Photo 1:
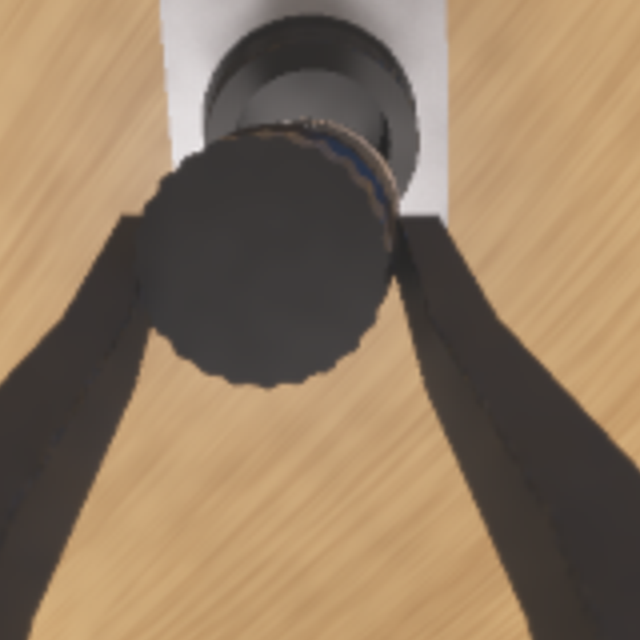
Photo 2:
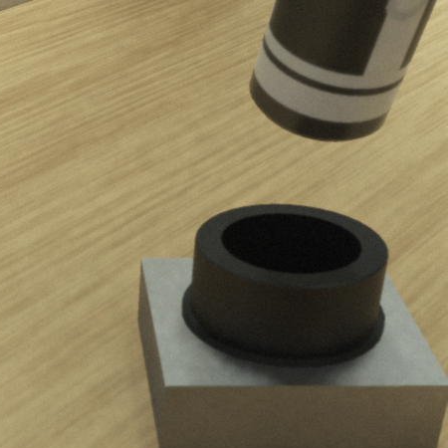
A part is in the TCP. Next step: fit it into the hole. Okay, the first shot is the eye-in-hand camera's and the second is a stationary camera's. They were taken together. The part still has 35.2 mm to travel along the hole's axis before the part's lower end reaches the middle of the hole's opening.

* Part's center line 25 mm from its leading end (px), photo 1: [292, 227]
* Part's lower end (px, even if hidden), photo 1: [310, 208]
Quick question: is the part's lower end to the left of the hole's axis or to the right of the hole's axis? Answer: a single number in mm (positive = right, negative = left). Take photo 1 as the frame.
-1.5
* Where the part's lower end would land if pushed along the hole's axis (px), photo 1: [305, 148]
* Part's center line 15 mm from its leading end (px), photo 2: [335, 49]
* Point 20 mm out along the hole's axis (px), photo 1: [315, 178]
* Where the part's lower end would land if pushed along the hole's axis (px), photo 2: [296, 241]
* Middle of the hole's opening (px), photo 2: [290, 242]
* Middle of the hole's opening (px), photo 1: [312, 147]
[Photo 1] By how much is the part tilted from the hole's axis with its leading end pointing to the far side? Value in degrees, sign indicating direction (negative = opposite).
16
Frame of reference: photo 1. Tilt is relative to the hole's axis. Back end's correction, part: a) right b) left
a
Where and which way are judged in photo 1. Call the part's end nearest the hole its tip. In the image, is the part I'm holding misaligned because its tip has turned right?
Yes
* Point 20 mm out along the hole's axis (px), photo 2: [300, 166]
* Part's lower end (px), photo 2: [315, 105]
